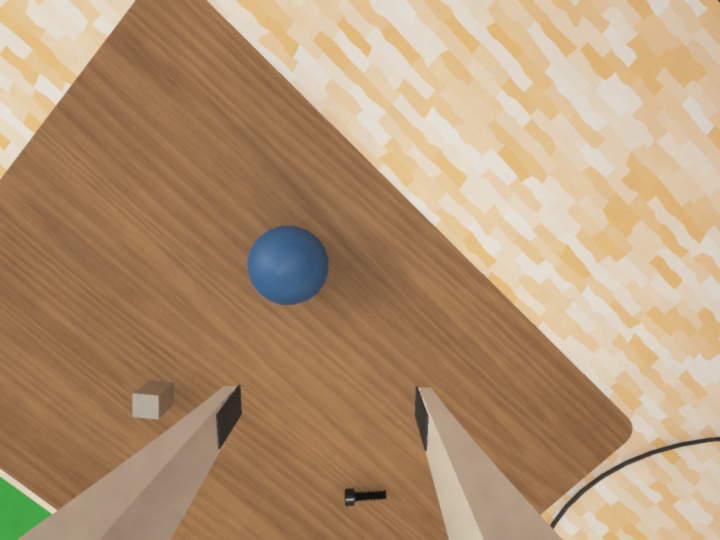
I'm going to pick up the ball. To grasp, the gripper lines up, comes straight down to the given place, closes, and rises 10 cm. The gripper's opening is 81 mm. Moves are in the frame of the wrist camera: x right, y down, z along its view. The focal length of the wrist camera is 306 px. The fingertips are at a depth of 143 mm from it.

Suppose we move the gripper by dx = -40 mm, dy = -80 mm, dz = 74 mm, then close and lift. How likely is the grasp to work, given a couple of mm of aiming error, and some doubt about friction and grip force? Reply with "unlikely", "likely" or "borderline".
likely
